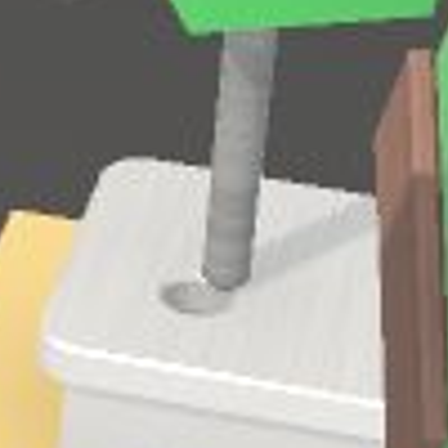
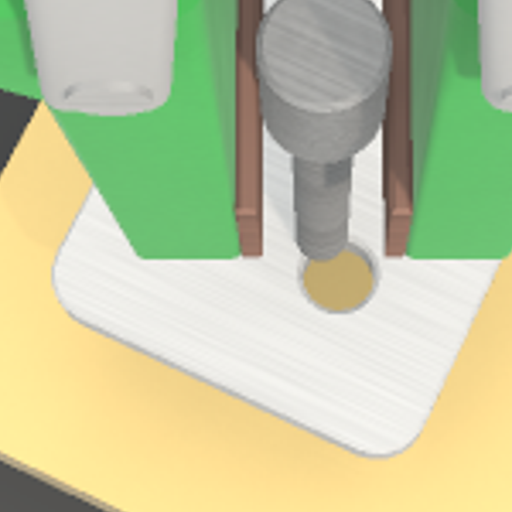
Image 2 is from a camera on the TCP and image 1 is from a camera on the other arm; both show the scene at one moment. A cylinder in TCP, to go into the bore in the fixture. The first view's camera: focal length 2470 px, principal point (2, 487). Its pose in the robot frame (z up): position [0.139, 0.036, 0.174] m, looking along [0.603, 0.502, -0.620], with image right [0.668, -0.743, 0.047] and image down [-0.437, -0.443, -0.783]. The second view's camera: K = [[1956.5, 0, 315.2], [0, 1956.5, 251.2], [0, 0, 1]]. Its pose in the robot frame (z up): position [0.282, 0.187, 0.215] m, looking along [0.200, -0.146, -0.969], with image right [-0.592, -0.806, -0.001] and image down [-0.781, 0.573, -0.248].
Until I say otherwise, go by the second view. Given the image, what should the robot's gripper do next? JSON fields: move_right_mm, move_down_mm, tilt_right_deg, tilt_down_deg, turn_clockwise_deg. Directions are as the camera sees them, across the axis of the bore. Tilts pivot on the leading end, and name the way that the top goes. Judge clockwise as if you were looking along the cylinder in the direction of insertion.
{"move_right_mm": 1.7, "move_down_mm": 3.5, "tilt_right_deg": 0, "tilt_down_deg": -1, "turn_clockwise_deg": 0}
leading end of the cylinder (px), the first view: (225, 281)
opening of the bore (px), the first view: (196, 294)
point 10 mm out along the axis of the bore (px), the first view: (206, 212)
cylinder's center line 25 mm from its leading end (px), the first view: (246, 70)
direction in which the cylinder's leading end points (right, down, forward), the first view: [-0.03, 0.78, 0.62]
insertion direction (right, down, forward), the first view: [-0.05, 0.78, 0.62]
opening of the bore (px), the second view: (338, 273)
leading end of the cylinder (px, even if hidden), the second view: (321, 237)
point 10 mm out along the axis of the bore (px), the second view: (339, 247)
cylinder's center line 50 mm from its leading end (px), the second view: (323, 74)
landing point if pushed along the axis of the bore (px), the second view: (321, 238)
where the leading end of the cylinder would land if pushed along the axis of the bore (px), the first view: (225, 282)

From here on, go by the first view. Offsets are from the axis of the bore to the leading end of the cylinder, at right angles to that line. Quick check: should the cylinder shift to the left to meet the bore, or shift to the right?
It should shift to the left.

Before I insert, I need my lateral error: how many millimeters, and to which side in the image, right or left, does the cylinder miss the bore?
2.8 mm, right

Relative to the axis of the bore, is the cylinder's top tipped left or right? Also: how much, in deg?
left, 1.0 degrees

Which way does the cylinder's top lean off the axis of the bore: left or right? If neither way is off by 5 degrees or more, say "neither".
neither
